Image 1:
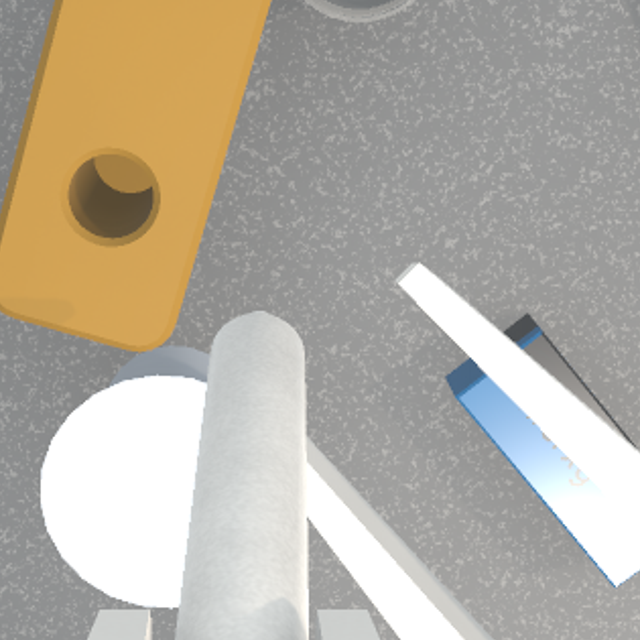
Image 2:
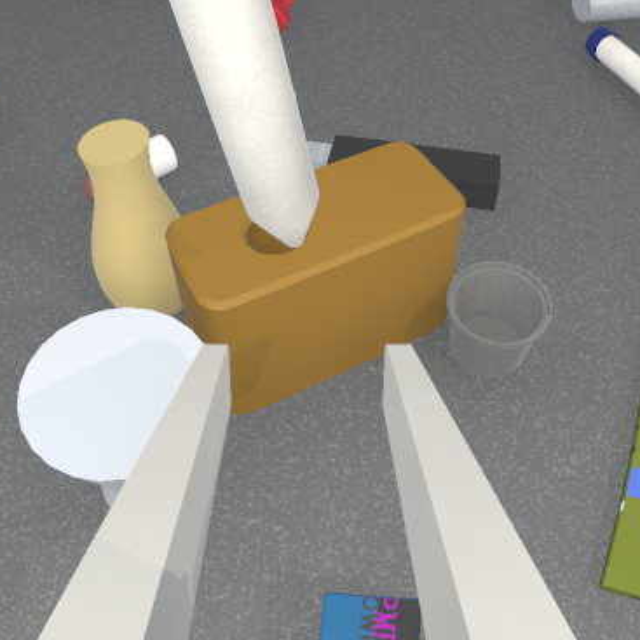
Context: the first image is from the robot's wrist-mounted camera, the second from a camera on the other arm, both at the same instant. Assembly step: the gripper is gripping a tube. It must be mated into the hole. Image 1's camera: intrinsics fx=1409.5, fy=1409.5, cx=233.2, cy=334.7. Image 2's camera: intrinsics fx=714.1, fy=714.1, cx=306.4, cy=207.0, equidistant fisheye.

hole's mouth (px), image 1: [110, 197]
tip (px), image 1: [259, 320]
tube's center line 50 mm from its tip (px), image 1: [251, 476]
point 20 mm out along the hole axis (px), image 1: [100, 218]
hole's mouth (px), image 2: [275, 229]
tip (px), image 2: [294, 240]
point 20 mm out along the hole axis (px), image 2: [270, 173]
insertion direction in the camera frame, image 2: [0.03, 0.72, 0.69]
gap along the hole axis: 2.7 cm
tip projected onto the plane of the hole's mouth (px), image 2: [299, 319]
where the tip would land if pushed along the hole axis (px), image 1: [256, 282]

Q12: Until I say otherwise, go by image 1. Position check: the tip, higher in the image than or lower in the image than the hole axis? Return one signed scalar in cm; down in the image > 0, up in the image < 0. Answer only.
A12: 1.6

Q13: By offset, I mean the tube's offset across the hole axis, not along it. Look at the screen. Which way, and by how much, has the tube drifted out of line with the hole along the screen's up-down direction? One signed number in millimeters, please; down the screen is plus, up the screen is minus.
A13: +16 mm

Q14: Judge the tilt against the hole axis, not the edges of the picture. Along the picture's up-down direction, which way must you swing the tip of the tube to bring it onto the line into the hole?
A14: Downward

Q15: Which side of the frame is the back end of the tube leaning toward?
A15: Left

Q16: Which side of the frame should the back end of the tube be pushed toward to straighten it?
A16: Right

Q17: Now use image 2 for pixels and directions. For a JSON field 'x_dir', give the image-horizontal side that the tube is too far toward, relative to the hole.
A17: right

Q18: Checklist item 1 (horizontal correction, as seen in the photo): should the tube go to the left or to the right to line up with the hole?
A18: Left

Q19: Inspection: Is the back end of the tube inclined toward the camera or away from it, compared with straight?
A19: The back end is inclined 4.4° toward the camera.
